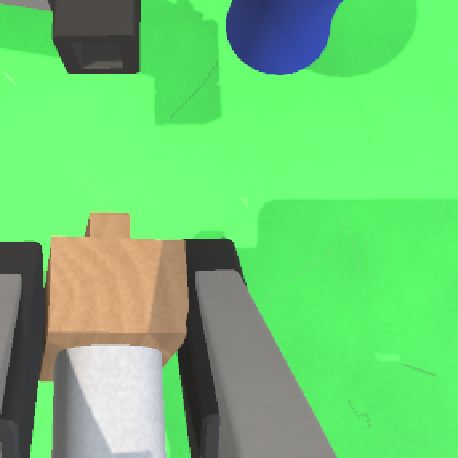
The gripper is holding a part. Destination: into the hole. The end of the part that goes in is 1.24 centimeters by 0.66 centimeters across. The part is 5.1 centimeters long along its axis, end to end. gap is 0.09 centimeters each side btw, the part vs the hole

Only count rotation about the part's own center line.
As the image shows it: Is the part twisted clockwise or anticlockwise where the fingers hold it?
Clockwise

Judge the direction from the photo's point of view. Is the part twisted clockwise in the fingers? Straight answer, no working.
Yes

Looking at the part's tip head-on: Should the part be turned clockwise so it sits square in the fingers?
Yes
